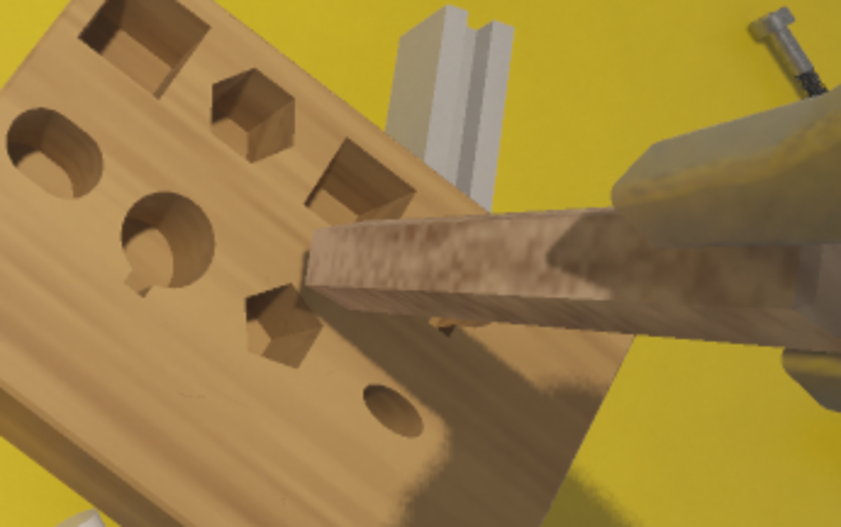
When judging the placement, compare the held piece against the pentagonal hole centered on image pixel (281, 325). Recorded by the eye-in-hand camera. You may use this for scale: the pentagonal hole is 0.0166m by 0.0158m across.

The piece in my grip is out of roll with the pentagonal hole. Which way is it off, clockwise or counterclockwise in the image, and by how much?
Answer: Clockwise, by 6.6°.
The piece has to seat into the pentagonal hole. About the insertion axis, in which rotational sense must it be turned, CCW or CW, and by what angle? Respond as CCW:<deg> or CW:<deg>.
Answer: CCW:6.6
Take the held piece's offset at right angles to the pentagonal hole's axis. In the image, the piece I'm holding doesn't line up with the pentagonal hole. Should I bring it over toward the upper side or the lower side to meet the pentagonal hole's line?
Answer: lower
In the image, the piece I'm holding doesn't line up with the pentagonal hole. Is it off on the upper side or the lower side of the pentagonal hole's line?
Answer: upper
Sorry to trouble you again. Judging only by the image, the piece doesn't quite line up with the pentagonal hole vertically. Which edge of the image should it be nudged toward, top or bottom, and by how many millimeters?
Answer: Bottom, 7.7 mm
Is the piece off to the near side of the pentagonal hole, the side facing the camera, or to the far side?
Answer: far
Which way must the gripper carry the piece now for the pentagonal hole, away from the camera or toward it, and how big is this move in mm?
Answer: Toward the camera, 10.6 mm.
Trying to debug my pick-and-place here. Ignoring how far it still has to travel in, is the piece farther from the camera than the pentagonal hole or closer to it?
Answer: Farther
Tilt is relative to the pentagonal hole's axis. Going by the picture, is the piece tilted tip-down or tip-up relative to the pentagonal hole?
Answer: tip-up
